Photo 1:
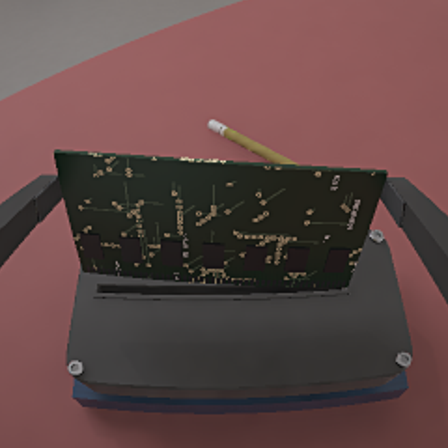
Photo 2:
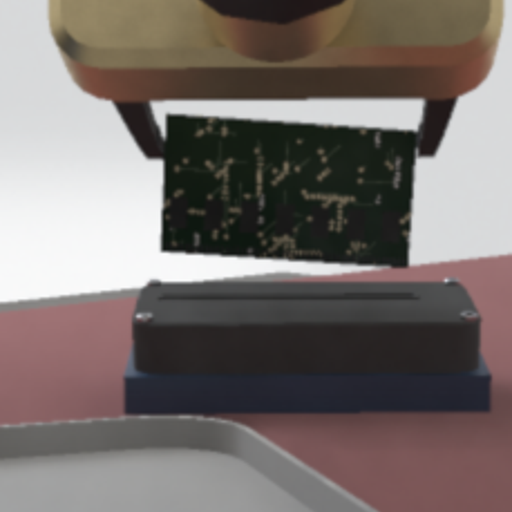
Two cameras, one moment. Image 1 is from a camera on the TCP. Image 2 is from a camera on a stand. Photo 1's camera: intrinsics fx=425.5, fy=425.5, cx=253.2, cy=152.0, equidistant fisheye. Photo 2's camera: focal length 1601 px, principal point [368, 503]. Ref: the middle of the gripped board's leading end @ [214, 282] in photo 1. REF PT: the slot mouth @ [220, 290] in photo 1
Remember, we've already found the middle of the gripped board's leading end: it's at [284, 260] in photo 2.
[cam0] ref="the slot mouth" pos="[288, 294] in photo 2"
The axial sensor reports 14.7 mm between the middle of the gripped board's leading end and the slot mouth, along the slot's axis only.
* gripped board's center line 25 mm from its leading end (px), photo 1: [216, 234]
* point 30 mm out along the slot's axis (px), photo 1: [217, 254]
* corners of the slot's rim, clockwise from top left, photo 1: [100, 284], [342, 281], [343, 289], [99, 292]
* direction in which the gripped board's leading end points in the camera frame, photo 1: [-0.09, 0.83, 0.56]
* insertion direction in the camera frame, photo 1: [-0.03, 0.68, 0.73]
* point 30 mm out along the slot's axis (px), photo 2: [288, 220]
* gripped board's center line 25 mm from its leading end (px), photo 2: [288, 196]
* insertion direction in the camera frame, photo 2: [-0.01, 0.93, 0.36]
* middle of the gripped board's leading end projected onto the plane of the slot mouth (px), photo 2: [284, 297]
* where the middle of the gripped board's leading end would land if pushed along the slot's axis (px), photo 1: [216, 298]
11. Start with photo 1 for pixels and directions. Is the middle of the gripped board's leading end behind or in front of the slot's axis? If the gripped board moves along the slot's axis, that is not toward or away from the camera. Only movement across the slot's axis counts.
in front
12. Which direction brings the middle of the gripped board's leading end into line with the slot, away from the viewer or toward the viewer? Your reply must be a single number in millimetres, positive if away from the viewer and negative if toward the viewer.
+3.2
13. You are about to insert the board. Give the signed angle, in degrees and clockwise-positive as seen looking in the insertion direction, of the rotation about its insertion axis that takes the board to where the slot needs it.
-2.5°
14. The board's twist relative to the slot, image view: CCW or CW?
CW
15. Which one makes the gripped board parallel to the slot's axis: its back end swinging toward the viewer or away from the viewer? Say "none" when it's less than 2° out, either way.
toward
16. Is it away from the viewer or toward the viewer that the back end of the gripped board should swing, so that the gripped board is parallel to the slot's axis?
toward
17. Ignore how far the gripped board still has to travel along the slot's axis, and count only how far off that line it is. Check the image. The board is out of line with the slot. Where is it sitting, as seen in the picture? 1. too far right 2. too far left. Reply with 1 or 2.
2
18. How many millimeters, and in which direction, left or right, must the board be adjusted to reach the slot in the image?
1.9 mm, right
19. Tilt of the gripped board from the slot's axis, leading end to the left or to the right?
left
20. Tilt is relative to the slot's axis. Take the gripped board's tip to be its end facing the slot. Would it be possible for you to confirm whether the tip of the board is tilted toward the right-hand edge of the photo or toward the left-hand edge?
It is tilted toward the left-hand edge.
